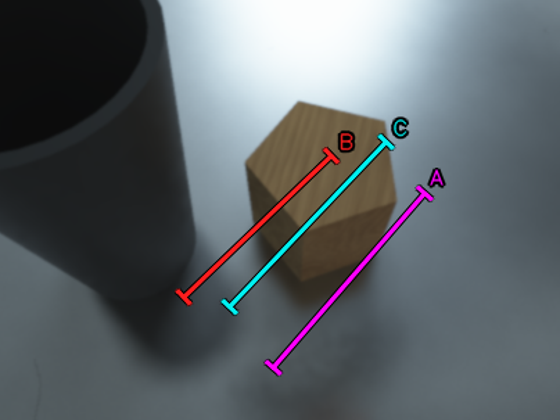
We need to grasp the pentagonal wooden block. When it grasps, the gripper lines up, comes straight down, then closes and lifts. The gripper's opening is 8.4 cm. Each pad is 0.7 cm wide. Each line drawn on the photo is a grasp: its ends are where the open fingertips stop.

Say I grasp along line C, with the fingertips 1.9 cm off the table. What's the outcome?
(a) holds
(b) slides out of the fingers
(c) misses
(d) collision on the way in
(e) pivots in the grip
a
